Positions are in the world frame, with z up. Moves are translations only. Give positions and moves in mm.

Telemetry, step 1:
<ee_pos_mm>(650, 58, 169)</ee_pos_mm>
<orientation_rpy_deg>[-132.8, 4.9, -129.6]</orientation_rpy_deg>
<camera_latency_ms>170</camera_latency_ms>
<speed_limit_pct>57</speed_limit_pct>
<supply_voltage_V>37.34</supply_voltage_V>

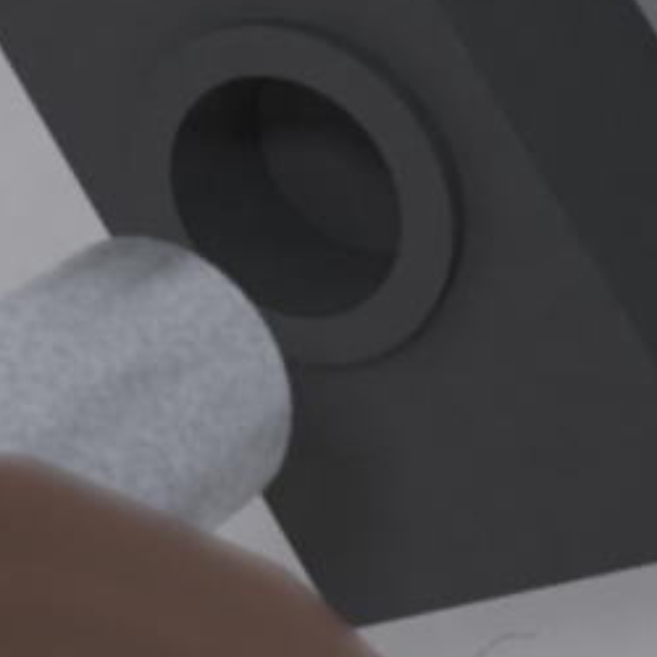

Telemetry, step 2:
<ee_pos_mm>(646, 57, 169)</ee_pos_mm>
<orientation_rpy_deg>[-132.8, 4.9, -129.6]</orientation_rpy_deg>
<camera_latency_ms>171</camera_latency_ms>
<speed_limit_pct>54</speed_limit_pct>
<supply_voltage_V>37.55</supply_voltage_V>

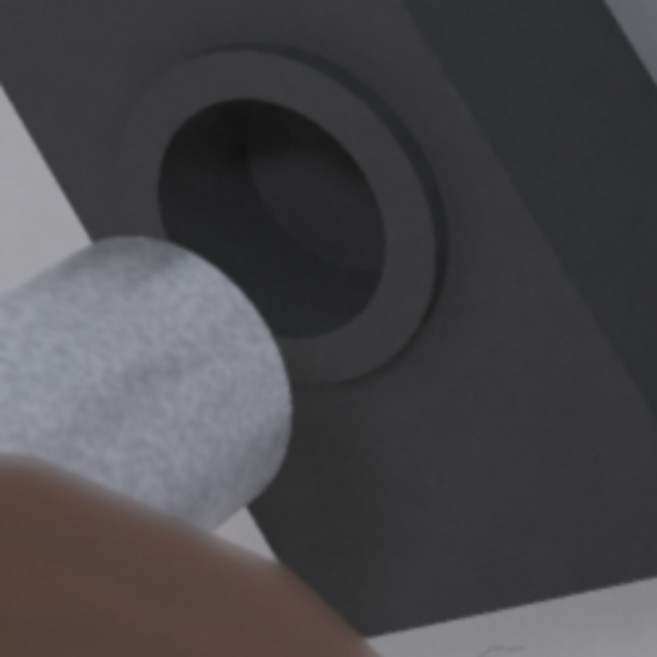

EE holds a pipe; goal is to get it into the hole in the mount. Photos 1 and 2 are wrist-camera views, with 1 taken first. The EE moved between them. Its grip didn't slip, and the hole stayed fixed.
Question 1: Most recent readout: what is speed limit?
54%
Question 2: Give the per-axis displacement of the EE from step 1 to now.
(-4, -1, 0)
